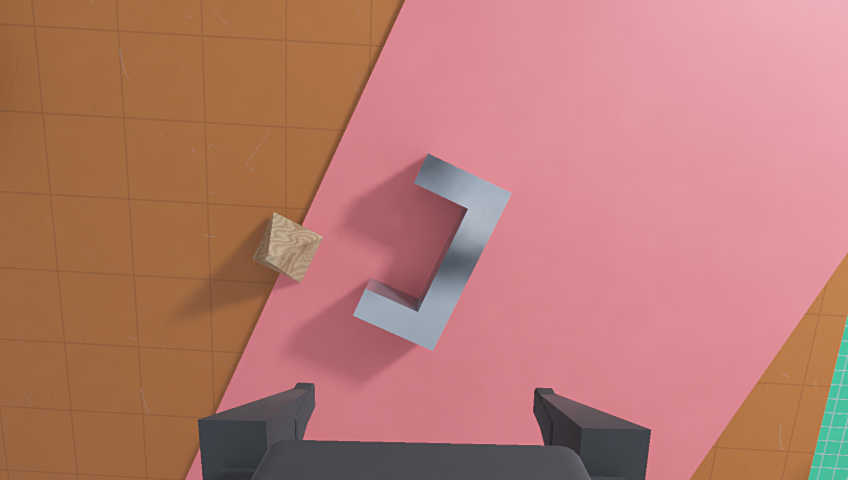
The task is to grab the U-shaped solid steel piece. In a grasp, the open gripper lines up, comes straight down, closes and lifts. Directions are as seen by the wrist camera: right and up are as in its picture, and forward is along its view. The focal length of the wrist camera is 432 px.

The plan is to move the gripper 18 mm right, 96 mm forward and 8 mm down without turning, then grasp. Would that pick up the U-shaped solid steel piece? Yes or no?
No

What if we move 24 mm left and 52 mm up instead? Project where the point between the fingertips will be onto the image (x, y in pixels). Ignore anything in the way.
(357, 253)

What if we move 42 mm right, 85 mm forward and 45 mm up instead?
(498, 262)

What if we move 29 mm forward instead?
(424, 372)

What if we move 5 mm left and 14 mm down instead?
(410, 437)

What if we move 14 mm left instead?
(385, 397)

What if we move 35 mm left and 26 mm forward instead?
(340, 375)

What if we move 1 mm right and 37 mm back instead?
(428, 446)

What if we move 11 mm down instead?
(424, 426)
